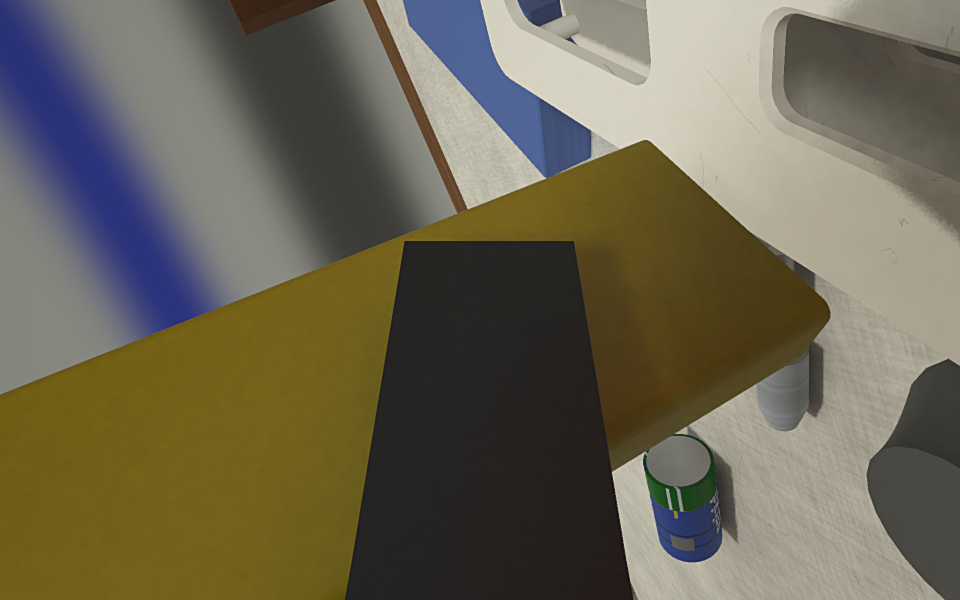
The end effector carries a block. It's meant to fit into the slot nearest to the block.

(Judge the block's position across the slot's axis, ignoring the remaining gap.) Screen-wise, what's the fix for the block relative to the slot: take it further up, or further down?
Take it further up on the screen.
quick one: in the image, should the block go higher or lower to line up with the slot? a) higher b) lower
a
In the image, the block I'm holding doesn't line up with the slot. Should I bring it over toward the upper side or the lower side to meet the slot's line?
upper
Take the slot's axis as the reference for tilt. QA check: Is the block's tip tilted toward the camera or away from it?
The tip is tilted 10° away from the camera.
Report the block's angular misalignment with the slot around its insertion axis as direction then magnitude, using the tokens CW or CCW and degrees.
CW 18
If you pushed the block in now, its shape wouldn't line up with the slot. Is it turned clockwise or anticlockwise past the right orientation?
It's turned clockwise past it.
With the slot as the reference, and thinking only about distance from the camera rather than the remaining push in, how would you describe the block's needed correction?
Closer to the camera
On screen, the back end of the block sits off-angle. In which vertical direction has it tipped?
Up
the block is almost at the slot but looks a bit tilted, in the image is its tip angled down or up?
its tip is angled down.
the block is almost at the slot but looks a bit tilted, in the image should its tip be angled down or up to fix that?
its tip should be angled up.
